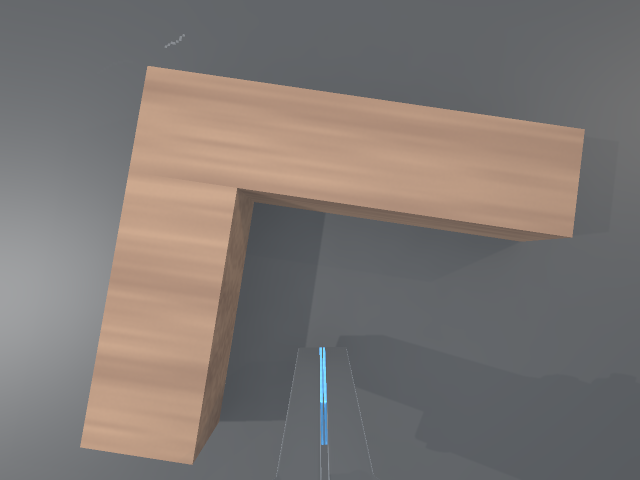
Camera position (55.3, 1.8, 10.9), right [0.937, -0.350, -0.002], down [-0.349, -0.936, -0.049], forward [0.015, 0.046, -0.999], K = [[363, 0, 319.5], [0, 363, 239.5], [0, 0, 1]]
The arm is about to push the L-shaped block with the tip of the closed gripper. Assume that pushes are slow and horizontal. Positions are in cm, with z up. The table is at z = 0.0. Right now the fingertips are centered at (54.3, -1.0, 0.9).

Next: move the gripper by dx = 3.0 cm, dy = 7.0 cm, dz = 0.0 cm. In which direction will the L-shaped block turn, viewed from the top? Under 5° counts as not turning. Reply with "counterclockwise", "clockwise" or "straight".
counterclockwise

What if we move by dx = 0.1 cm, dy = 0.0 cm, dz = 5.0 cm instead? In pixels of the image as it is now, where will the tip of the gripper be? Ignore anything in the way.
(328, 478)

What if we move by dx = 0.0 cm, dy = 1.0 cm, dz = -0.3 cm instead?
(309, 328)

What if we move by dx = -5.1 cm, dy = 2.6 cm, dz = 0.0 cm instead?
(115, 342)

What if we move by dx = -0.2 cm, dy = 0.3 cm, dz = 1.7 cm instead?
(308, 378)

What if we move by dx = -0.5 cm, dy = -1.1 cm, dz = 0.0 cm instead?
(319, 411)
